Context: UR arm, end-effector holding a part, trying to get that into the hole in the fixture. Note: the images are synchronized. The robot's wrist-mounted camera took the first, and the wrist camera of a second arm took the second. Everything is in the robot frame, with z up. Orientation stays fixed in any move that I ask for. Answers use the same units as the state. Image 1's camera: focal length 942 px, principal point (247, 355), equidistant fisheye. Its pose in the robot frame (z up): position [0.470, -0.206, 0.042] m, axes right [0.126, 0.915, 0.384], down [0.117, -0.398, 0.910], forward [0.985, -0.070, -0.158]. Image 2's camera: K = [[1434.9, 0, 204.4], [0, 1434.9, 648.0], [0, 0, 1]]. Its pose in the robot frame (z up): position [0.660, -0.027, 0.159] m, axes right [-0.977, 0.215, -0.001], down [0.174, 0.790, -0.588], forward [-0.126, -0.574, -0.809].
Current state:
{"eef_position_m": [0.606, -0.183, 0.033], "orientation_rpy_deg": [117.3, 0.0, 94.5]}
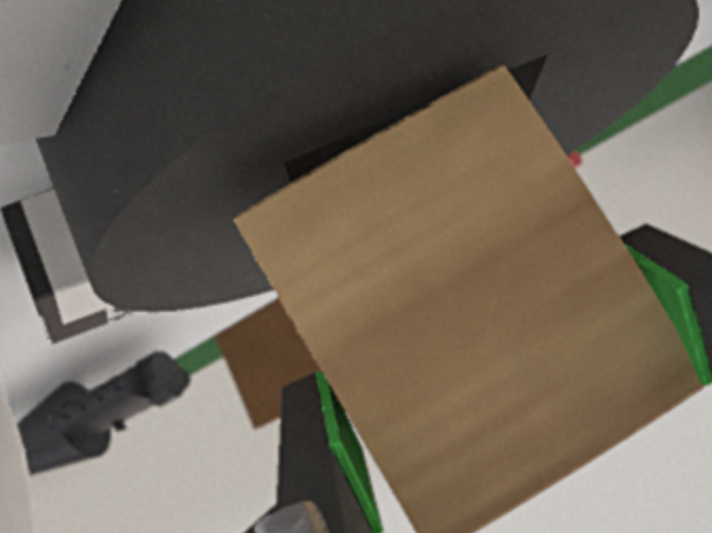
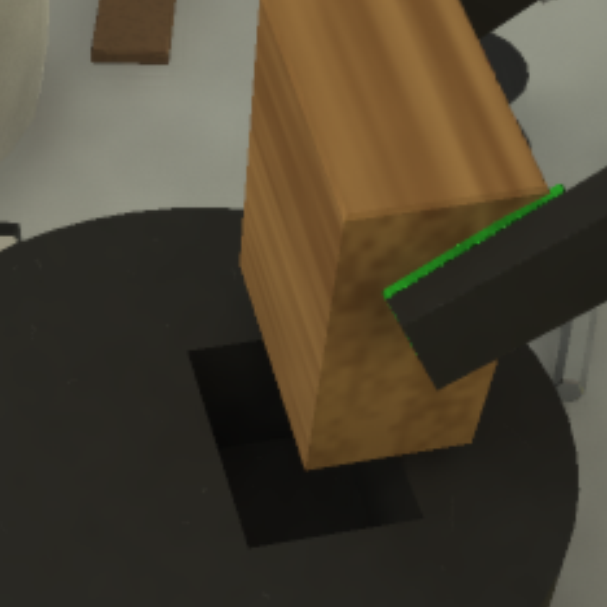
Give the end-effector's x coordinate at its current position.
0.606 m
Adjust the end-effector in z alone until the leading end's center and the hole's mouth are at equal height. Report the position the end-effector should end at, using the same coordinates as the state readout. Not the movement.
[0.606, -0.183, 0.028]
